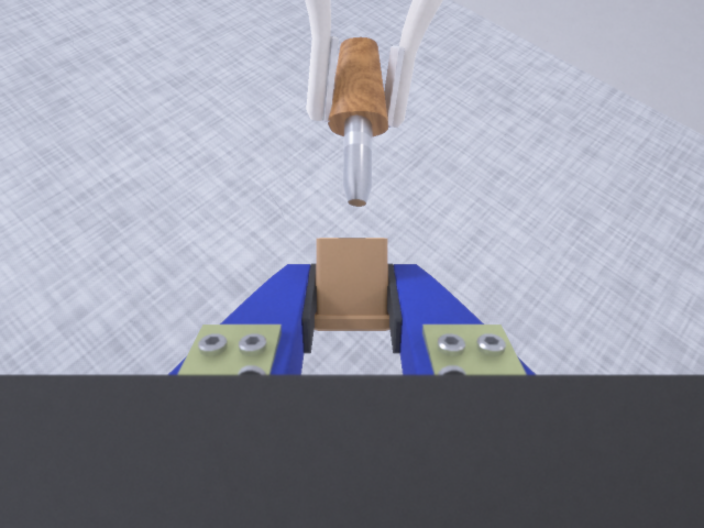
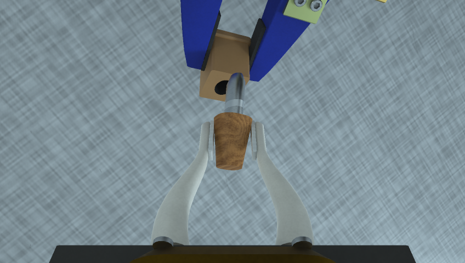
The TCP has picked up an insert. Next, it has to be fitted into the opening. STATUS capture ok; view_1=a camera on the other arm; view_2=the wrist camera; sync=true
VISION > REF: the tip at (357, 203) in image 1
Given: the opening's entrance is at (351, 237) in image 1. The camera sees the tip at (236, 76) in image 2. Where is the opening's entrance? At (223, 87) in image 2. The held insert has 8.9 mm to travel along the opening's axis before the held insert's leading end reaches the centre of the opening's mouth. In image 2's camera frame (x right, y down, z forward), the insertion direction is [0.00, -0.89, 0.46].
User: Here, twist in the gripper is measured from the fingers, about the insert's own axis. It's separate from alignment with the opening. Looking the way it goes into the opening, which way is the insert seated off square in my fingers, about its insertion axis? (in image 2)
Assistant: Clockwise

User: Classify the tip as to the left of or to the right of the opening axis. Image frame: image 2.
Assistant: right

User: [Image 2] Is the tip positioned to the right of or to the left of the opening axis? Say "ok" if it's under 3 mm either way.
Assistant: right

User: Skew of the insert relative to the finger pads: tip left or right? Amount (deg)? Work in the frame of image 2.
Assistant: right, 4 degrees

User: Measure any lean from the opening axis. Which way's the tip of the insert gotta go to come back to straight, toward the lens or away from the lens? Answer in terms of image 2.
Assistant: Away

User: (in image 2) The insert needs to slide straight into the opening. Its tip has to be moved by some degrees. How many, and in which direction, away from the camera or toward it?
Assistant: 10 degrees, away from the camera.

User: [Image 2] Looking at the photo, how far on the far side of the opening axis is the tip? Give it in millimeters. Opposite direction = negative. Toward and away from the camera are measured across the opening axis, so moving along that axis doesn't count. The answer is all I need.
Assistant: -21.7

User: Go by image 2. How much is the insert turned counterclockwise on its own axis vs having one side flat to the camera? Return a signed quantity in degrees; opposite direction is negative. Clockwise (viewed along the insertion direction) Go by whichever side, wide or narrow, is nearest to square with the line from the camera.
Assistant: -26

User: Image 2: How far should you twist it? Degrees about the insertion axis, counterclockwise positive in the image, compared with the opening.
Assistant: +8

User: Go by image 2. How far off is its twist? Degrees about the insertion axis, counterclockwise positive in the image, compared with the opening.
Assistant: -8

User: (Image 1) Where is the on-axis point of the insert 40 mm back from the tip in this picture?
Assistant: (359, 51)

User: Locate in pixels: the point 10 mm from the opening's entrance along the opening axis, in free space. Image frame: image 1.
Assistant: (351, 204)

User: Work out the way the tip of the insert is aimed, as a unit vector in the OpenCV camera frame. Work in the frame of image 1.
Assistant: [-0.02, 0.99, -0.12]

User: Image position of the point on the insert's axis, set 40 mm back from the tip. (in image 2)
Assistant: (229, 165)

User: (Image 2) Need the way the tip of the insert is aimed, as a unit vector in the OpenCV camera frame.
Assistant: [0.08, -0.95, 0.30]

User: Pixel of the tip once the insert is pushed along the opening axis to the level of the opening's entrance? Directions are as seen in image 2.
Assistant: (236, 60)

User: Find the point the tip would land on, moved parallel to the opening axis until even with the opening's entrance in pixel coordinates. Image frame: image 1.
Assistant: (357, 238)

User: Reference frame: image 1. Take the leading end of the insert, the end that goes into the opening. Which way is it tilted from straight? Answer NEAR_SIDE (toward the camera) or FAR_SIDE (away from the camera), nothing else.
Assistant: NEAR_SIDE

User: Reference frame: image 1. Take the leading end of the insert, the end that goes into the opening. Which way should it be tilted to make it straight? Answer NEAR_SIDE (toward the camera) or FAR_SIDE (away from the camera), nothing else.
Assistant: FAR_SIDE
